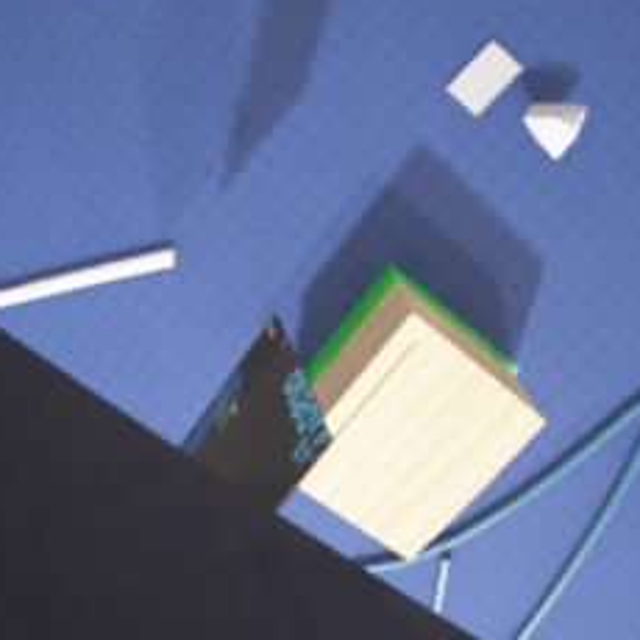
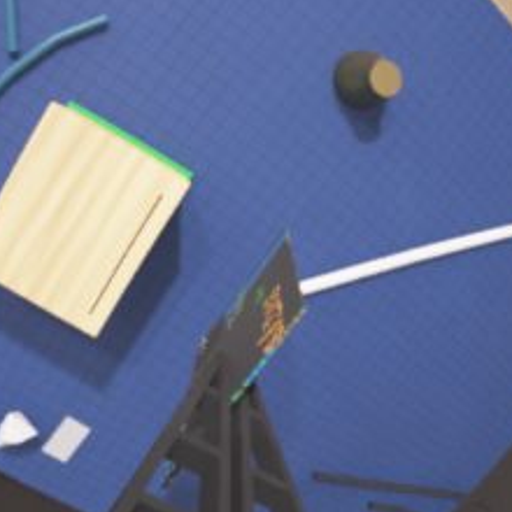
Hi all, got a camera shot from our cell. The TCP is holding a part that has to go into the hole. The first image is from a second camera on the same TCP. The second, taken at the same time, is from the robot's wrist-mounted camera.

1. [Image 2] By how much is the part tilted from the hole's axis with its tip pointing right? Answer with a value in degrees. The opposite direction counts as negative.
10.5

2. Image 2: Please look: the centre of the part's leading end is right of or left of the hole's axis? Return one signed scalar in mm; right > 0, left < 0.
42.2

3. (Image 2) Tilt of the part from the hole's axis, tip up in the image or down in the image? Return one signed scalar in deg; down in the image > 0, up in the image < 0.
-2.0

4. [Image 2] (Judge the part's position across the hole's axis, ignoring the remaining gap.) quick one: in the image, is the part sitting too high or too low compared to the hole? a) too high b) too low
b
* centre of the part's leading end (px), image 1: (223, 386)
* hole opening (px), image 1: (361, 406)
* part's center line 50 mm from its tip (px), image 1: (230, 464)
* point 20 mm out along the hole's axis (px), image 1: (363, 433)
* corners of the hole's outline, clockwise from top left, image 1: (411, 343), (414, 346), (313, 463), (310, 461)
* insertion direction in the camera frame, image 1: [0.13, -0.41, 0.90]
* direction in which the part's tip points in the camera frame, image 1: [-0.05, -0.38, 0.92]
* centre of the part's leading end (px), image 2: (241, 288)
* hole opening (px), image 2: (124, 256)
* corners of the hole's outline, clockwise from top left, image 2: (159, 196), (162, 198), (91, 313), (89, 312)
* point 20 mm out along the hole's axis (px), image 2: (120, 268)
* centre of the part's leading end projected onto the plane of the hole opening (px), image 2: (235, 278)
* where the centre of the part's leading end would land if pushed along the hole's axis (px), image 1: (230, 368)
